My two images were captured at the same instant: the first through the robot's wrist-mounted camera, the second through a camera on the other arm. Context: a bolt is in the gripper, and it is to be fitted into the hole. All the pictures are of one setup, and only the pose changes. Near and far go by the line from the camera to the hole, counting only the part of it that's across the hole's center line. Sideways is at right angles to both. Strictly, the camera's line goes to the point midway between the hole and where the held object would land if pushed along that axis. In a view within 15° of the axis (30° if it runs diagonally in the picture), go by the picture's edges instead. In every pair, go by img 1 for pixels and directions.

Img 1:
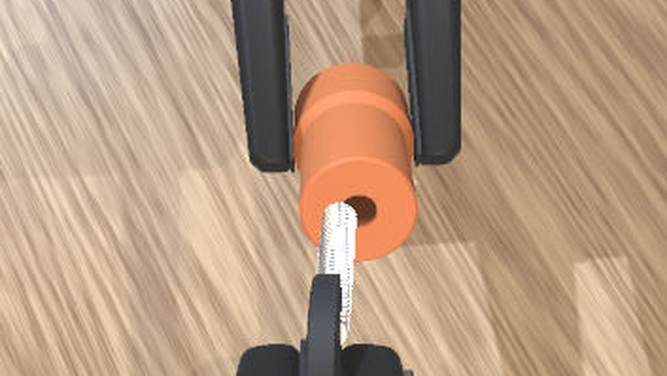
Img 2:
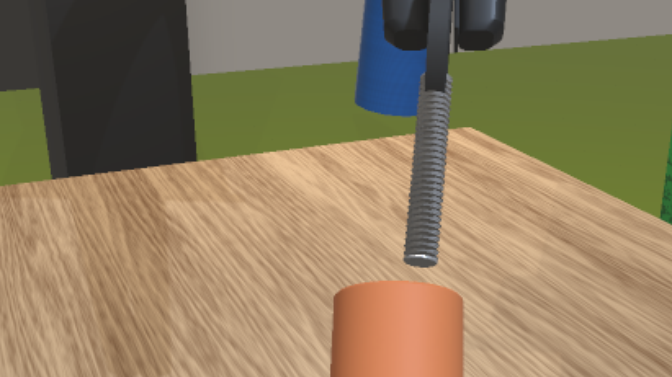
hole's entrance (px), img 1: (358, 211)
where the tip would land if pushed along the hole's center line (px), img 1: (338, 201)
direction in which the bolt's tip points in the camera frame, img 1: [0.08, -0.38, 0.92]

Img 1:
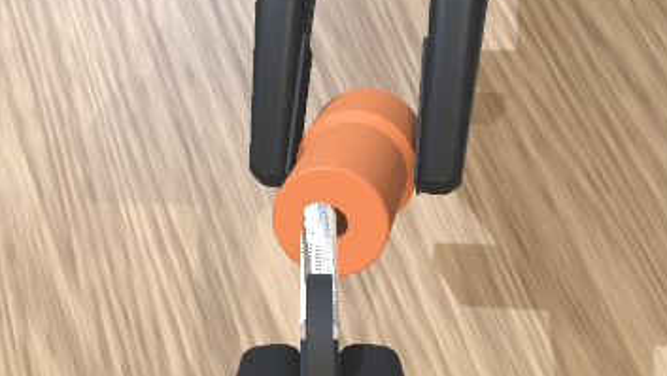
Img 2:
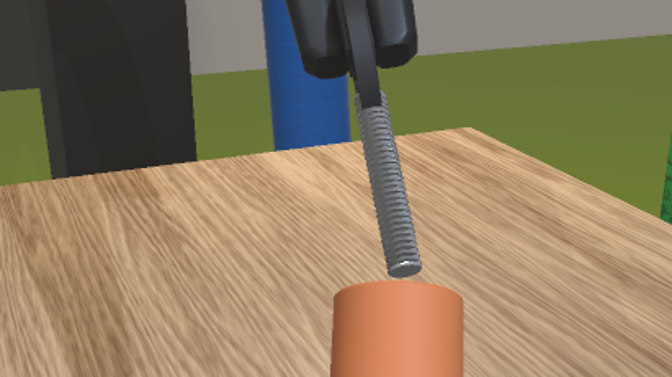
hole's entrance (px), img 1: (329, 223)
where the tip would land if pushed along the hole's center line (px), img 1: (323, 208)
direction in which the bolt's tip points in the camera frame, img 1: [0.01, -0.38, 0.92]

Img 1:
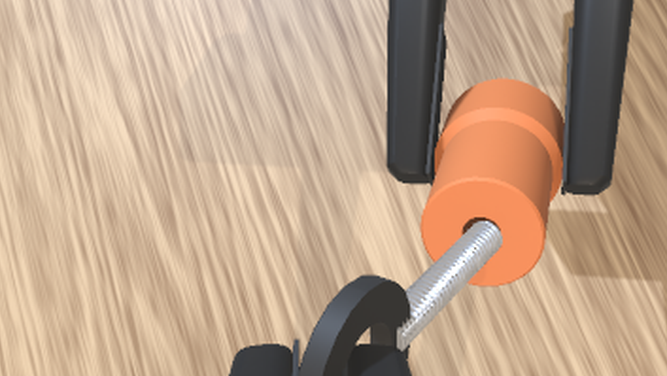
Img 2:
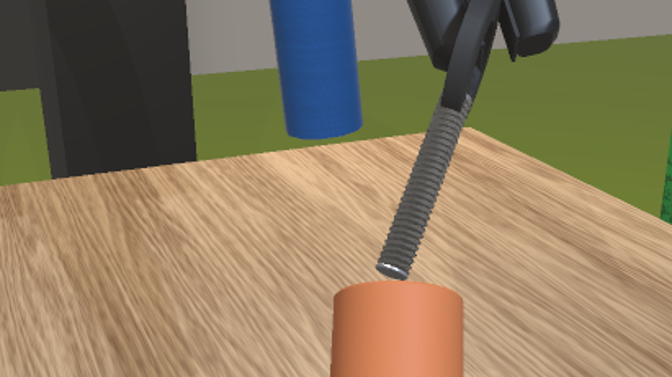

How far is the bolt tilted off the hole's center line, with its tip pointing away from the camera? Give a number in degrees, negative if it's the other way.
-2
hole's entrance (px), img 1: (481, 234)
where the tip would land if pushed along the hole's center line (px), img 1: (489, 225)
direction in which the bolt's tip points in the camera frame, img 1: [0.56, -0.32, 0.77]

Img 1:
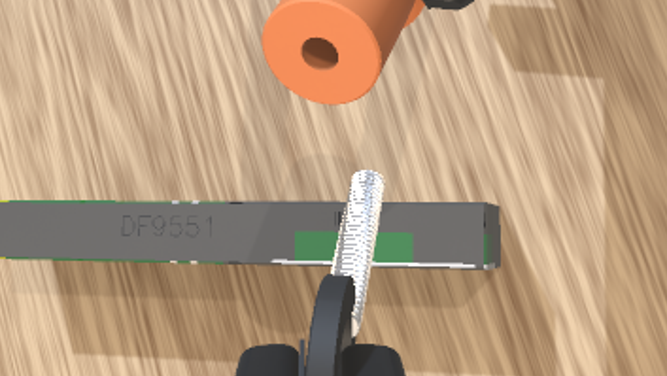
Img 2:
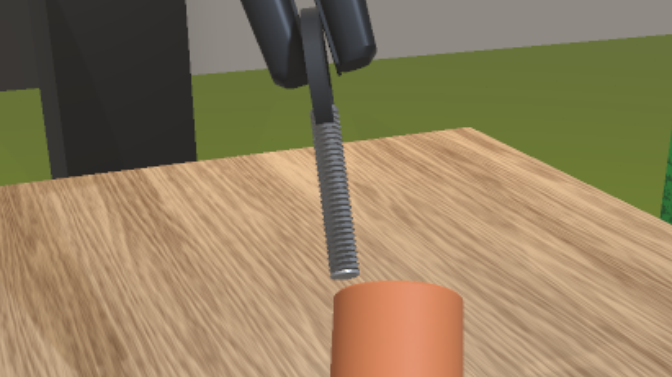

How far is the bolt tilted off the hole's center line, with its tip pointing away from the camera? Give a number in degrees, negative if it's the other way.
6
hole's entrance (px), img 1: (319, 54)
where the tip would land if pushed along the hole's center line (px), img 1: (381, 151)
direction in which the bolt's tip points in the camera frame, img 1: [0.17, -0.53, 0.83]

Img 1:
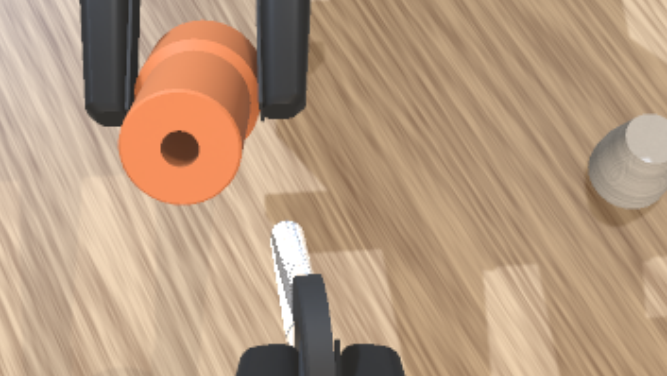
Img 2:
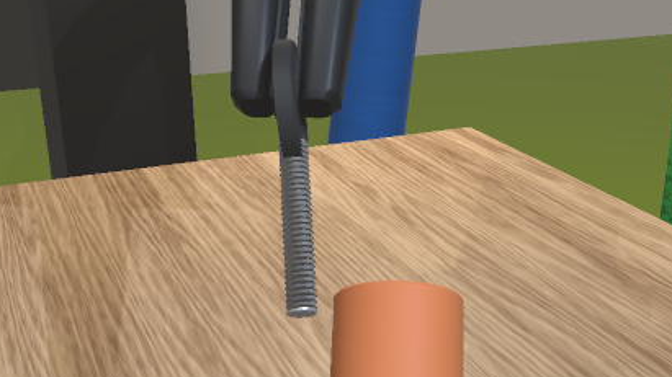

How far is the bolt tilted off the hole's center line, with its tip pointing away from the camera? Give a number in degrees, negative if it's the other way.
1
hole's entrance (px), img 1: (179, 149)
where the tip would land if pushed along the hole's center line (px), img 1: (286, 233)
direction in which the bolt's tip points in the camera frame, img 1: [-0.09, -0.30, 0.95]
